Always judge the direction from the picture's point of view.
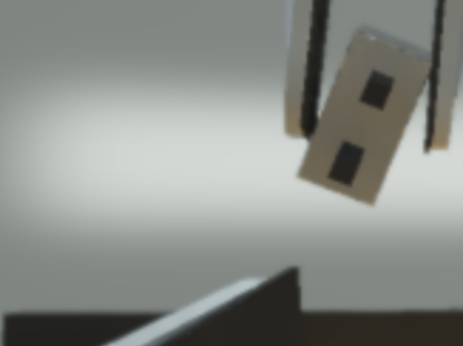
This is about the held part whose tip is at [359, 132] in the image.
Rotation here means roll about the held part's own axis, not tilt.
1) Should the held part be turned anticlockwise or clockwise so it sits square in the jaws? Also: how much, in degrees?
17 degrees anticlockwise
